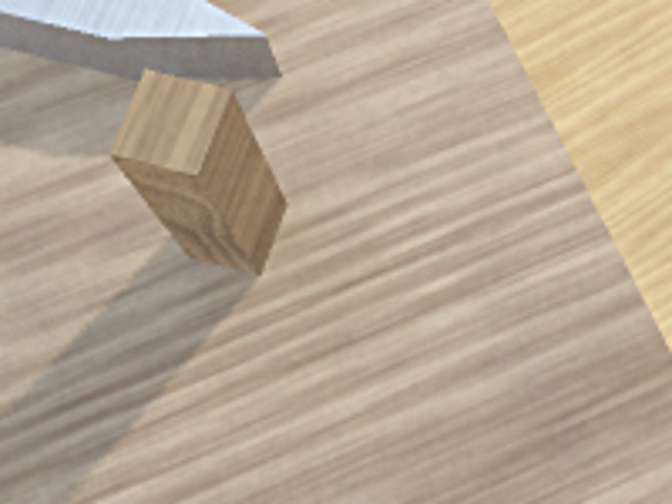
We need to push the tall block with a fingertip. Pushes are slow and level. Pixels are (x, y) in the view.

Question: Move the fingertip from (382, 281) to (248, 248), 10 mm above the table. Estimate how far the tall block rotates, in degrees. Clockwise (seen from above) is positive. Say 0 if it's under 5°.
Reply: 22

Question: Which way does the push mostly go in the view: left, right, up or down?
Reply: left
